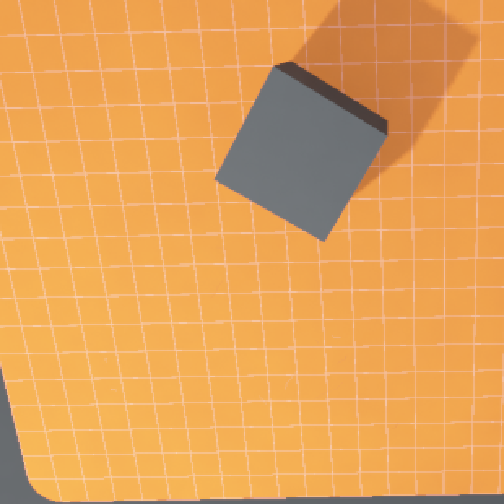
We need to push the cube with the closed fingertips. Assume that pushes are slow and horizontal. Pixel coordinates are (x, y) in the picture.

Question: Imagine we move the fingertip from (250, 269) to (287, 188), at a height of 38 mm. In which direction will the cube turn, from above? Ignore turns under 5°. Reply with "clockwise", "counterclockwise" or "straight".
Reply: straight

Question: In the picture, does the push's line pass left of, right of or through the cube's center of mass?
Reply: Through it

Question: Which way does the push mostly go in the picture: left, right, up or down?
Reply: up
